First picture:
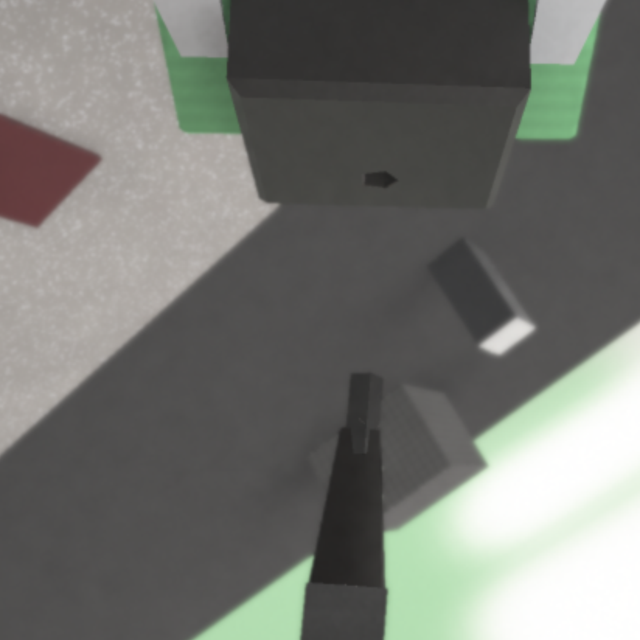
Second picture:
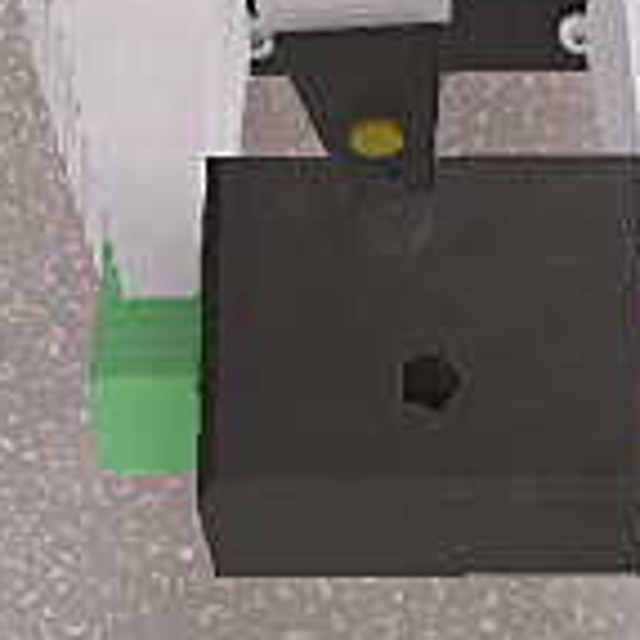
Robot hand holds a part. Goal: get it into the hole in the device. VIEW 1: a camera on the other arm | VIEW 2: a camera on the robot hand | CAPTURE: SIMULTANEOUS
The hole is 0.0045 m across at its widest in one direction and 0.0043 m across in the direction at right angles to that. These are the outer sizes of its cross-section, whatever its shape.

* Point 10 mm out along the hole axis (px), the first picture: (378, 254)
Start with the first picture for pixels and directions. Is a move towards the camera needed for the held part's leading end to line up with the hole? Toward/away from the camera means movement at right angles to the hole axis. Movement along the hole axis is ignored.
Yes
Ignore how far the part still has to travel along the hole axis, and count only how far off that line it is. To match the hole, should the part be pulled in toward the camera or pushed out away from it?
Pulled in
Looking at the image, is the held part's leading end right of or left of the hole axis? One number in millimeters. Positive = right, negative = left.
-1.4
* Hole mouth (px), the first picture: (379, 180)
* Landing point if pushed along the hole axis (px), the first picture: (368, 187)
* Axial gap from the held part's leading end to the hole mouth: 24.9 mm
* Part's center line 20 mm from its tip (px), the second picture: (365, 45)
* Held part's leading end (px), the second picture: (400, 230)
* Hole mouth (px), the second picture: (428, 380)
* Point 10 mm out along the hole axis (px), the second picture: (426, 315)
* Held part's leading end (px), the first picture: (365, 376)
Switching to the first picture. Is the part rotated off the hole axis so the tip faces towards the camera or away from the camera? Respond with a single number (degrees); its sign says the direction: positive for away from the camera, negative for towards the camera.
0
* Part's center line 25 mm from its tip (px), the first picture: (347, 587)
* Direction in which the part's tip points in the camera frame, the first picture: [0.07, -0.97, 0.22]
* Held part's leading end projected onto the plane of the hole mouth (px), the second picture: (408, 404)
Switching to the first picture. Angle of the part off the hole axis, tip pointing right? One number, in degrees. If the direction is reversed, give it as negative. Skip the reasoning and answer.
4
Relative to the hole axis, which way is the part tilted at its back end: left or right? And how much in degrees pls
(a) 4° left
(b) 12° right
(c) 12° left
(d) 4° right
a
